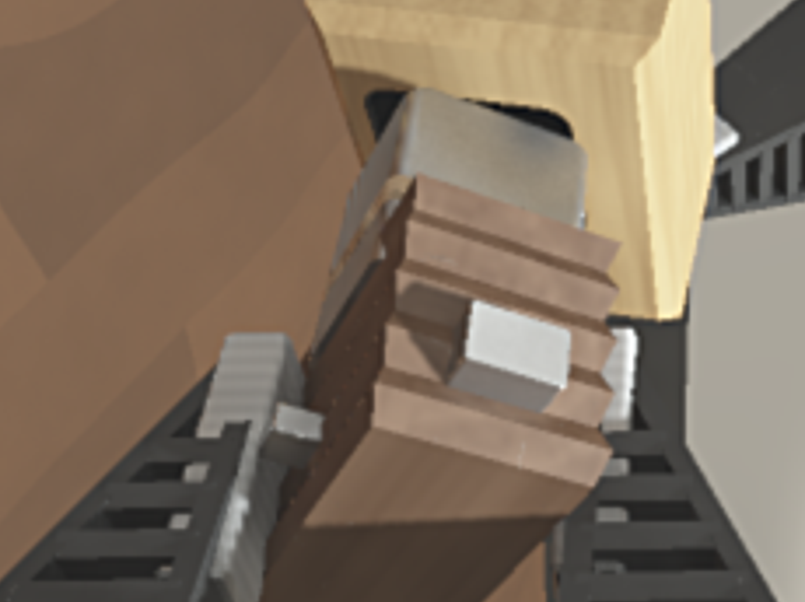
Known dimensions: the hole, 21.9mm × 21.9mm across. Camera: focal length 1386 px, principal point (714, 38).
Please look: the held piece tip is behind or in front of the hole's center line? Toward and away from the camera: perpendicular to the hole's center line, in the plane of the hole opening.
In front
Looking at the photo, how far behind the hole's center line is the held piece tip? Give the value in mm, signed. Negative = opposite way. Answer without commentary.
-2.4
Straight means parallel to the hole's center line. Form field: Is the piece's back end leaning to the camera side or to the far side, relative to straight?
The back end leans 8° to the camera side.
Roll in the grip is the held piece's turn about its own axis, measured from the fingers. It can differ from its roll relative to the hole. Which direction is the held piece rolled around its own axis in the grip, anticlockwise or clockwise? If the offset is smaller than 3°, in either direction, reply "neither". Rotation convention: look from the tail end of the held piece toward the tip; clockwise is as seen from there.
Clockwise
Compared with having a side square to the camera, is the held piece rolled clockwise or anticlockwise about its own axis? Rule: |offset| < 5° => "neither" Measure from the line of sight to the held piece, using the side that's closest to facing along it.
Clockwise
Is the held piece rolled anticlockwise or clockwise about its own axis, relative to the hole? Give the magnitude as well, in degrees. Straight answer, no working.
Clockwise, 30°
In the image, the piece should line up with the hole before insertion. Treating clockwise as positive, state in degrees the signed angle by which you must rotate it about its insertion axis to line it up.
-30°
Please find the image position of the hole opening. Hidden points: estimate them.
(478, 166)
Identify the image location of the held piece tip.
(467, 170)
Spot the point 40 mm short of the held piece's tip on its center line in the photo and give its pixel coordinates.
(412, 512)
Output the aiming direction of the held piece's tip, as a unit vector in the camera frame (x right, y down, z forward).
[-0.01, -0.67, 0.74]
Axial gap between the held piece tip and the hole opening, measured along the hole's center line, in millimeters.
2.6 mm
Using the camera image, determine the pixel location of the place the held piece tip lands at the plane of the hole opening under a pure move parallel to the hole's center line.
(474, 151)
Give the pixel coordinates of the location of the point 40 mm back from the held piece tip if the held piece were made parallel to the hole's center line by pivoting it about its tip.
(338, 524)
